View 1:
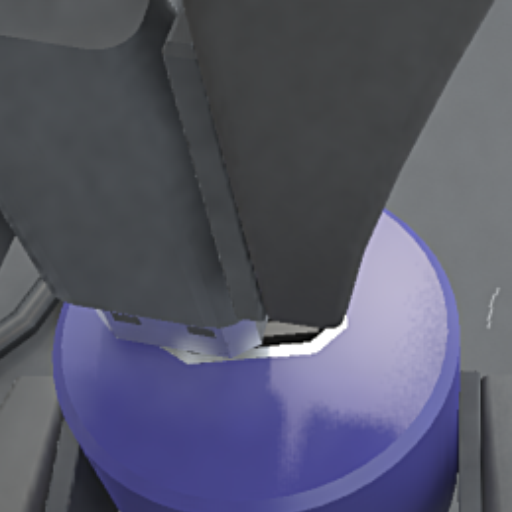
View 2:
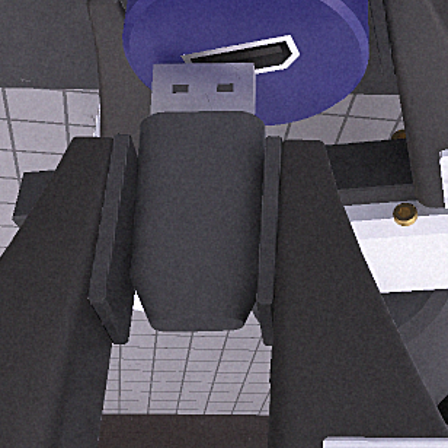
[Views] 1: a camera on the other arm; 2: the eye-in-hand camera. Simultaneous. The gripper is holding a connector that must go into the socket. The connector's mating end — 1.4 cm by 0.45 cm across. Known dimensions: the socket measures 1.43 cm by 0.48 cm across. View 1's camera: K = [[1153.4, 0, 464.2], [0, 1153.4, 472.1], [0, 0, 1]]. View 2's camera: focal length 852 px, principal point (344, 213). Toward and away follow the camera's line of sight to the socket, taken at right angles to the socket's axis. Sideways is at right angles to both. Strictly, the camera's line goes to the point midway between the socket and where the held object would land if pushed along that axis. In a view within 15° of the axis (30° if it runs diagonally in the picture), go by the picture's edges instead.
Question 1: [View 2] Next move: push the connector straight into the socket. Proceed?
No. Tilt the connector's tail end 2.5 deg to the left and 5.0 deg toward the viewer, pivoting on its tip. Roll it 16.5 deg anticlockwise, as seen from its tail end. Move the connector 5 mm to the right and 2 mm toward the viewer. Then guide it straight in.

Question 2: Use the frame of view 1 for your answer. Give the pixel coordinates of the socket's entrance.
(250, 325)

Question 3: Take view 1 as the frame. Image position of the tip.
(181, 326)

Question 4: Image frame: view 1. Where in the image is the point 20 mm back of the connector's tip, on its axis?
(122, 185)

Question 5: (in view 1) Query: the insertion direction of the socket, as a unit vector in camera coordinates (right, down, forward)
[-0.01, 0.45, 0.89]

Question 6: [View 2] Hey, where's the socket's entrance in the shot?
(243, 60)

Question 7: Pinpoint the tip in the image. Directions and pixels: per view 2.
(205, 70)

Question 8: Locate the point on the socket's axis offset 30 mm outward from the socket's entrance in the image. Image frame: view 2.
(231, 251)

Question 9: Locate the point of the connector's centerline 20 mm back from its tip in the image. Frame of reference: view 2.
(201, 199)

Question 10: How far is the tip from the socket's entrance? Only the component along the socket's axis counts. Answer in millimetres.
1 mm

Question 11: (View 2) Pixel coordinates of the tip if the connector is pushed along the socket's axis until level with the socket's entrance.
(206, 66)

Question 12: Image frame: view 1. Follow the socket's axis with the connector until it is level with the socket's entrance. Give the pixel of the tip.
(183, 330)
